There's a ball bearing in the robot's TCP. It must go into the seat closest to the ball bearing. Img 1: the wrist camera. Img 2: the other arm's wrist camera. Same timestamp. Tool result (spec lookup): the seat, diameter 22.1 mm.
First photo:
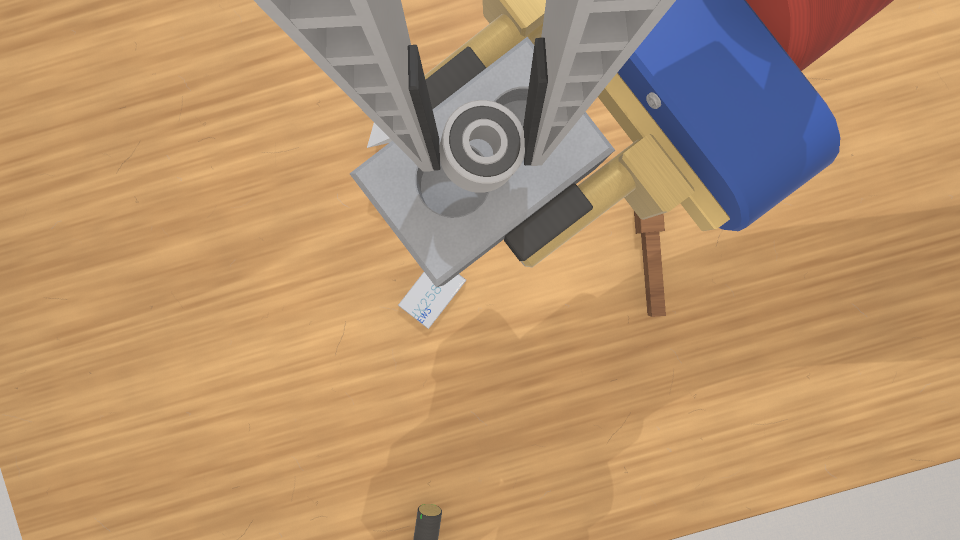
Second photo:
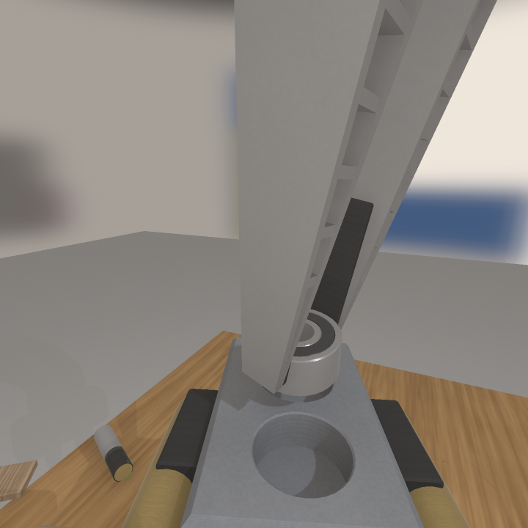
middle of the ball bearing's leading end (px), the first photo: [478, 153]
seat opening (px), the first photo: [453, 179]
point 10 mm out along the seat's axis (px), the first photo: [450, 172]
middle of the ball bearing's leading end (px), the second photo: [297, 363]
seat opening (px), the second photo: [295, 376]
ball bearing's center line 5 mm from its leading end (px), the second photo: [297, 348]
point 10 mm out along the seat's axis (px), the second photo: [297, 346]
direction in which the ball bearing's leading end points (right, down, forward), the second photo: [0.03, 0.90, 0.43]
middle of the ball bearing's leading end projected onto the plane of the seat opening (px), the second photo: [295, 396]
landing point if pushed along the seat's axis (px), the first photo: [479, 162]
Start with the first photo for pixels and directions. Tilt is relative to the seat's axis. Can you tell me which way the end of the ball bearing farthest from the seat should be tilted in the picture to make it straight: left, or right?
Left
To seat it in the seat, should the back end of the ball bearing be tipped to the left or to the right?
left
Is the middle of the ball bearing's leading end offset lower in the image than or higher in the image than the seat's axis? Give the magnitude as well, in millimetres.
higher, 5.0 mm
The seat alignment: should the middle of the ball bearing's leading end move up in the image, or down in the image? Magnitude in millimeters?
down, 5.0 mm
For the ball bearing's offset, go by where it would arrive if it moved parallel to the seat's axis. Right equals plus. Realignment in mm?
-7.7 mm
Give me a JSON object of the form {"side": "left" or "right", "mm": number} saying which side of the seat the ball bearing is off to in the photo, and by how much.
{"side": "right", "mm": 7.7}
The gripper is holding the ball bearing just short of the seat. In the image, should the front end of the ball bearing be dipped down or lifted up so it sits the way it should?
up
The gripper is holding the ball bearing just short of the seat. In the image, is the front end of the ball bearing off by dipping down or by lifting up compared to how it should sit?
down
